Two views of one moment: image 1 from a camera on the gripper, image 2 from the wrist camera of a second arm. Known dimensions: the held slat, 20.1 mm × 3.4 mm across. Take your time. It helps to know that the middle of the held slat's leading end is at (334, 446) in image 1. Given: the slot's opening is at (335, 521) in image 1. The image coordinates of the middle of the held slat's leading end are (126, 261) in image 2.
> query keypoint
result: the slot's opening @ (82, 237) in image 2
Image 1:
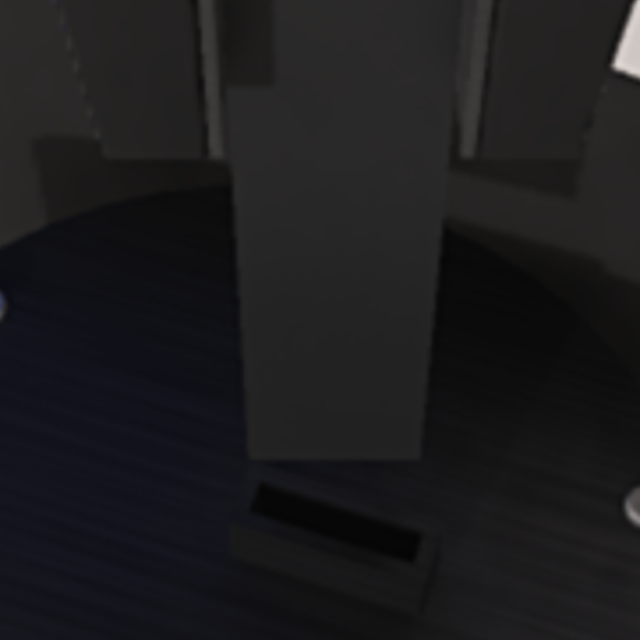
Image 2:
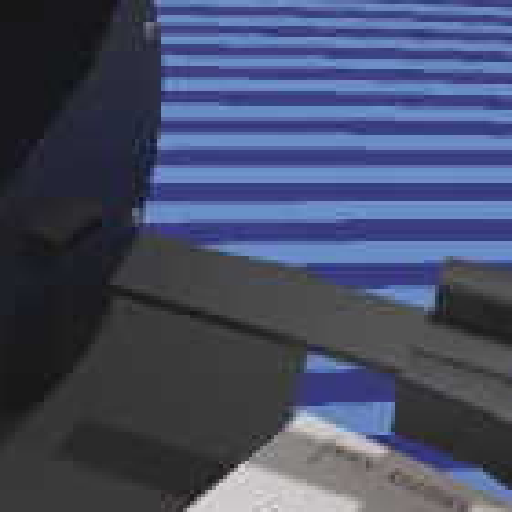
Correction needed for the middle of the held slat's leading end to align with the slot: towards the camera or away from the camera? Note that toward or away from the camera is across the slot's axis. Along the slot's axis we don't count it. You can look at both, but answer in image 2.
towards

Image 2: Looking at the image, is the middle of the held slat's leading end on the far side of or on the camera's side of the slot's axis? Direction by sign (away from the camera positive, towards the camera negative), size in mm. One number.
3
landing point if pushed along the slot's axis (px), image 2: (84, 249)
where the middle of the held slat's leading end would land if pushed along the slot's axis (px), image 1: (333, 488)
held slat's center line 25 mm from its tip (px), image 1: (336, 341)

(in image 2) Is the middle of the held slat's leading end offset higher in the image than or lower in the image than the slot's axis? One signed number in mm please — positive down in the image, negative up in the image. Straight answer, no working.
3

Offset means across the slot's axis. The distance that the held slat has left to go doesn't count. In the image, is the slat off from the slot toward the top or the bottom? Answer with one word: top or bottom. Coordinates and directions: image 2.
bottom
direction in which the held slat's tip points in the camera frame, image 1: [0.00, 0.63, 0.77]

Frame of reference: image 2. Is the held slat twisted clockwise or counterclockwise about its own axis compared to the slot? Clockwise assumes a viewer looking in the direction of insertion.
counterclockwise
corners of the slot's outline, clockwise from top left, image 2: (63, 245), (101, 214), (100, 230), (62, 261)
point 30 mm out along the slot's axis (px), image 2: (196, 268)
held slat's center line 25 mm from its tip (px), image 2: (222, 288)
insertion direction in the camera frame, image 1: [0.00, 0.63, 0.77]

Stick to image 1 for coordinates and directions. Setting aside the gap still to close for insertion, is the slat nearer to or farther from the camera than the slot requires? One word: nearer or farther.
farther

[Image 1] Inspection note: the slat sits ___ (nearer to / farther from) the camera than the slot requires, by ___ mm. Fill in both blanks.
Farther from, 4 mm
